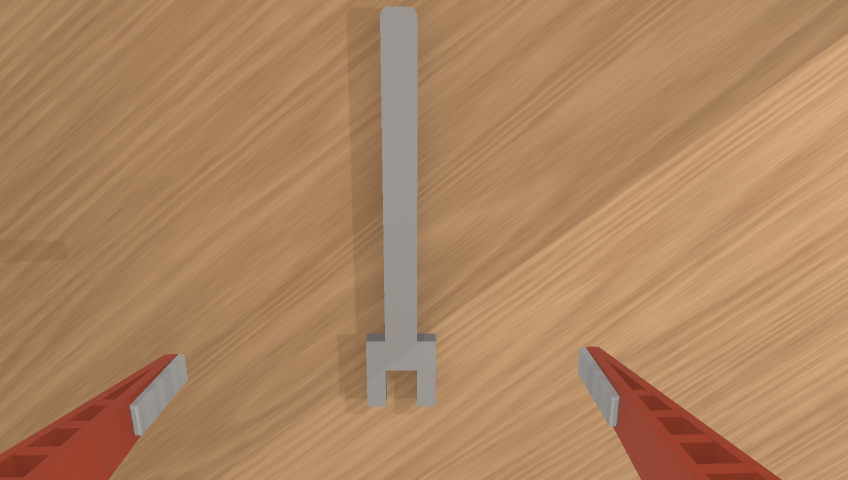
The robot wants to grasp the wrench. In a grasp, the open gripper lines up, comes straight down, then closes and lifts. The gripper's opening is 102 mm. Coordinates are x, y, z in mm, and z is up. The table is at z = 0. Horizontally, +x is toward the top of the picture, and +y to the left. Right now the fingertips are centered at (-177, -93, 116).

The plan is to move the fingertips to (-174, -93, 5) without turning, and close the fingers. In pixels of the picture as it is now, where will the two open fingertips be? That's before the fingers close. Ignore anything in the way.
(289, 244) and (509, 240)

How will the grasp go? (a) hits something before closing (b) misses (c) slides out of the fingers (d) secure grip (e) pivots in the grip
d

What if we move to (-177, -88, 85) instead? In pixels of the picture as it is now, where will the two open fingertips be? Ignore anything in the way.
(214, 319) and (536, 314)

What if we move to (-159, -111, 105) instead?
(264, 287) and (639, 281)

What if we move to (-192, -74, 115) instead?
(124, 416) and (502, 409)

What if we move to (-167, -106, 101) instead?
(250, 310) and (610, 304)

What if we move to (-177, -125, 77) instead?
(333, 309) and (639, 304)

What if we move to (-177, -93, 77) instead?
(236, 310) and (543, 304)
